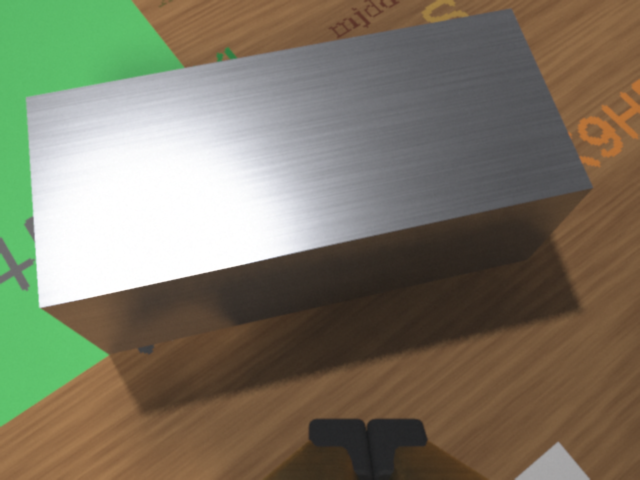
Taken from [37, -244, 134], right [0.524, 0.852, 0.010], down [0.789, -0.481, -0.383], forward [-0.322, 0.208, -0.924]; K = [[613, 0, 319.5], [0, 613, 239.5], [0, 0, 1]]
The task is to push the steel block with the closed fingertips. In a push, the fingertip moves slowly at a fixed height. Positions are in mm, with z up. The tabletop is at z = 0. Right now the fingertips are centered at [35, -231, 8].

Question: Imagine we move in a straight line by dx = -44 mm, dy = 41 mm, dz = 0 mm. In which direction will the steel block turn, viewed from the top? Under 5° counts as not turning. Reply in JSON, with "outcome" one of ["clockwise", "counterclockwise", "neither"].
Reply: {"outcome": "counterclockwise"}
